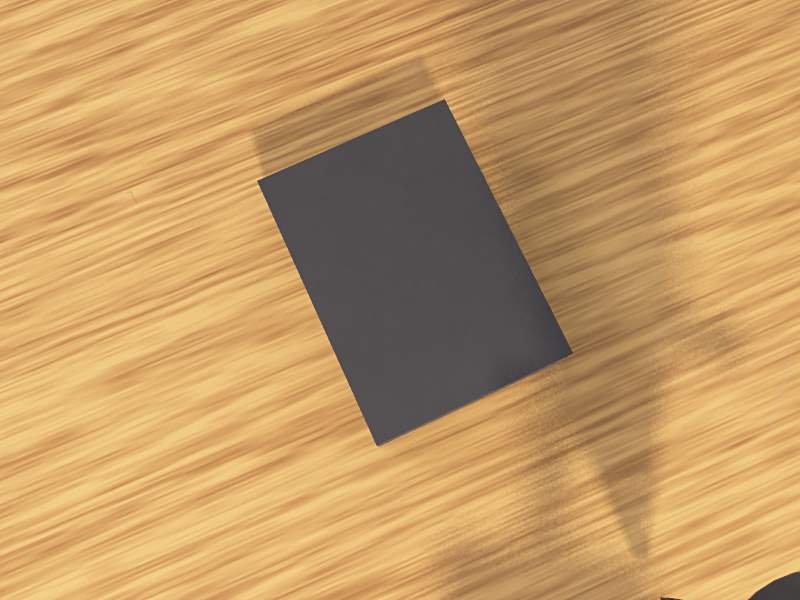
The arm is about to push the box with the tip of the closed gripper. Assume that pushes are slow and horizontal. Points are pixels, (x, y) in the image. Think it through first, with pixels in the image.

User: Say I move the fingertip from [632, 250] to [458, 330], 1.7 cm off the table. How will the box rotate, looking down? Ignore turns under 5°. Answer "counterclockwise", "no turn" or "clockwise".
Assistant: Center of mass: [411, 277]
Looking along the push, its line passes 2.7 cm left of the center of mass.
Pushing on the left turns it clockwise.
Answer: clockwise
